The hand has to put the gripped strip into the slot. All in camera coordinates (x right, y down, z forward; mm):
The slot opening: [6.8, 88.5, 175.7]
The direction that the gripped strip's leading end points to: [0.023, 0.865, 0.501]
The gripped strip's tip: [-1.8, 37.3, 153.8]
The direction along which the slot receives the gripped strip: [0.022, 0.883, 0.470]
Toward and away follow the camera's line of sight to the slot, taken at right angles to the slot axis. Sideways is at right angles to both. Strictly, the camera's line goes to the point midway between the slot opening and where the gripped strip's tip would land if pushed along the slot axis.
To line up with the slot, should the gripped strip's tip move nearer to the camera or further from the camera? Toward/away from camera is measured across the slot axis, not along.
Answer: nearer
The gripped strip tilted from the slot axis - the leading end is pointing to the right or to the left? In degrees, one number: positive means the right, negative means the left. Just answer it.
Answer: 0.0
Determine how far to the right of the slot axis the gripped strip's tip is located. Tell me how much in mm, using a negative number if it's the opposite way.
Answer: -7.4
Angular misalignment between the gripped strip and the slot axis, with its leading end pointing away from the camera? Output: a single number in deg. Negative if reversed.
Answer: 2.0
